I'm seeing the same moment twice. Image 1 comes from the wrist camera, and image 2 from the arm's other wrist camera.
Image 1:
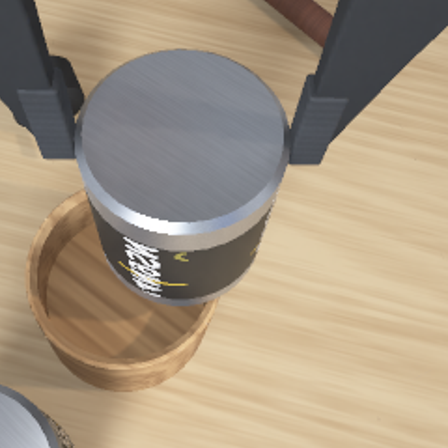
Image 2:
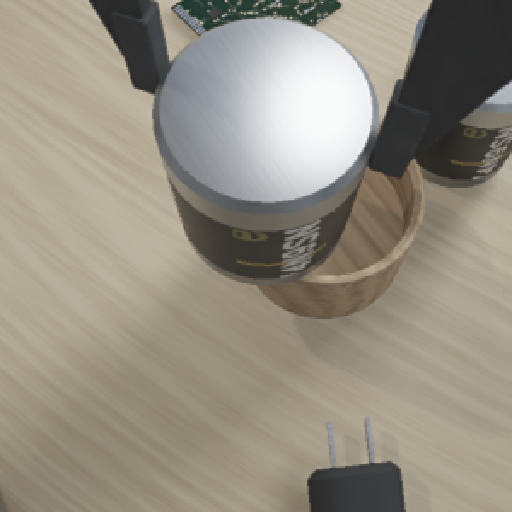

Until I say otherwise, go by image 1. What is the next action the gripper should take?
Swing the held object's top 3° right, pivoting on its leading end. Move the held object 16.7 mm left and 13.2 mm to the near side. Then slide it straight in.
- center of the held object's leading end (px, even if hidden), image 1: [181, 228]
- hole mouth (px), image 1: [126, 266]
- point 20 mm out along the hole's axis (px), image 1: [125, 243]
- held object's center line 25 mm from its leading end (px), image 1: [181, 196]
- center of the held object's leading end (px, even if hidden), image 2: [263, 206]
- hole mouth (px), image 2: [328, 190]
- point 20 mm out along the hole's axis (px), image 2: [331, 161]
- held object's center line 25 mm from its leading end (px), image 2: [264, 173]
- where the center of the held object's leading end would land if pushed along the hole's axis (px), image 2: [264, 208]
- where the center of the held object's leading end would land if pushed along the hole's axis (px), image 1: [180, 230]
